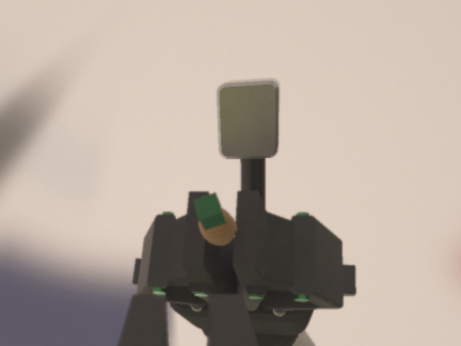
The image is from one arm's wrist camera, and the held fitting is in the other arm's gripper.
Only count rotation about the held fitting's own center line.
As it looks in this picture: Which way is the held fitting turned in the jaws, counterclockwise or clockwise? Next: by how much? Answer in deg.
20° counterclockwise
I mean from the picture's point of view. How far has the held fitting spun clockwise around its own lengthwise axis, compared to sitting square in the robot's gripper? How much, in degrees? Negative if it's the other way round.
-20
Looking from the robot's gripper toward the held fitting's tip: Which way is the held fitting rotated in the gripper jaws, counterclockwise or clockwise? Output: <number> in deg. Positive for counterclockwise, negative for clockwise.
-20
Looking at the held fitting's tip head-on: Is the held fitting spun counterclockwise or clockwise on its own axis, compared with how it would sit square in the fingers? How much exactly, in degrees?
20° counterclockwise
